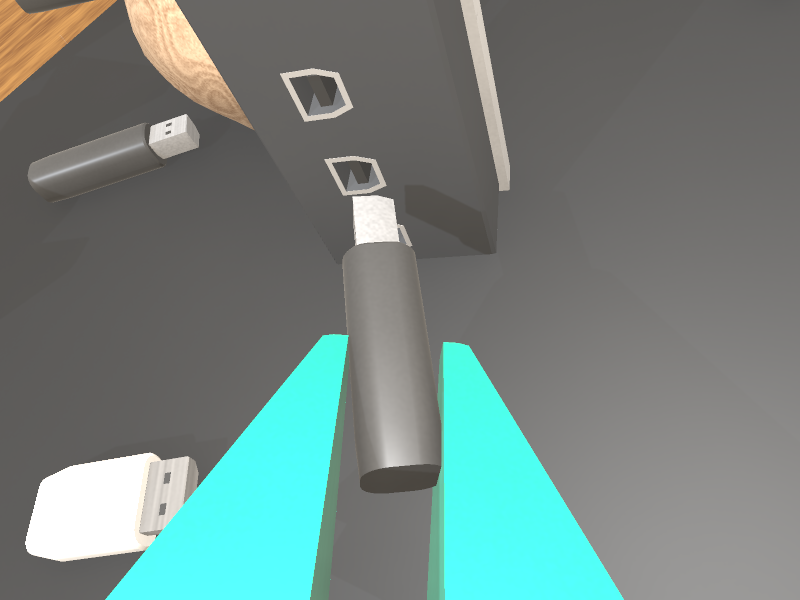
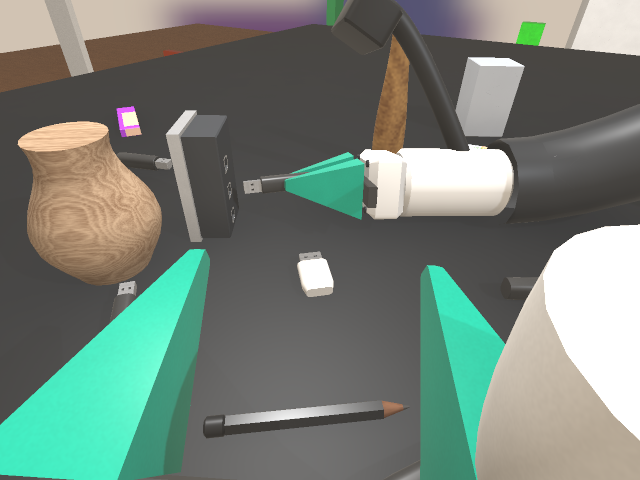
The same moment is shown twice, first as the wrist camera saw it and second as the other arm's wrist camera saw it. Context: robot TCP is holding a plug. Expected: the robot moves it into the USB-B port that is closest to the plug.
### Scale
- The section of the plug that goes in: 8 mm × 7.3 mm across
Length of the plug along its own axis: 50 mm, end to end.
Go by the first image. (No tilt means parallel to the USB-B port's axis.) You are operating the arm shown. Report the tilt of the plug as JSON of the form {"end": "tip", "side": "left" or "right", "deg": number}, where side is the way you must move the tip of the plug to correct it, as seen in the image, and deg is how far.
{"end": "tip", "side": "right", "deg": 12}
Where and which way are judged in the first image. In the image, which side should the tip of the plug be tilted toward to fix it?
Right
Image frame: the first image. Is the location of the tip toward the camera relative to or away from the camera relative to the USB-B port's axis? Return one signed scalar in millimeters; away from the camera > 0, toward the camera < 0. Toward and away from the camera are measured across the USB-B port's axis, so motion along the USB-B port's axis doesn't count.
-2
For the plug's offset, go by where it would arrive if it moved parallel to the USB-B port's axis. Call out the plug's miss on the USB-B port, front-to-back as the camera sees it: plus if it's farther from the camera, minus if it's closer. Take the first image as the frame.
-2 mm
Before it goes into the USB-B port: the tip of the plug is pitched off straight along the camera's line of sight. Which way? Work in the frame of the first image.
Away from the lens
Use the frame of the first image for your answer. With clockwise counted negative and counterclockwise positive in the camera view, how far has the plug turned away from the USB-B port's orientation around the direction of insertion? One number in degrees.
-18°
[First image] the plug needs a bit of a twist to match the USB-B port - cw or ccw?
ccw
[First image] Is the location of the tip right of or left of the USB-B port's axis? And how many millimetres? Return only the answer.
right, 4 mm
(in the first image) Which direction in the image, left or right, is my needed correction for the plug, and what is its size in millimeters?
Left, 4 mm
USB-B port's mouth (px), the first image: x=357, y=175
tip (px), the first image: x=373, y=210
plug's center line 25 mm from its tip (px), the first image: x=385, y=325
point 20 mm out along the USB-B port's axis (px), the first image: x=340, y=261
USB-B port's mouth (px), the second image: x=229, y=189
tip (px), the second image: x=243, y=187
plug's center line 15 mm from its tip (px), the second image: x=265, y=184
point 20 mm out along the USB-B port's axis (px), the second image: x=259, y=190
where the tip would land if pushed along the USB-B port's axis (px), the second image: x=230, y=187
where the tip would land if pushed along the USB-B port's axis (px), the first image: x=379, y=173
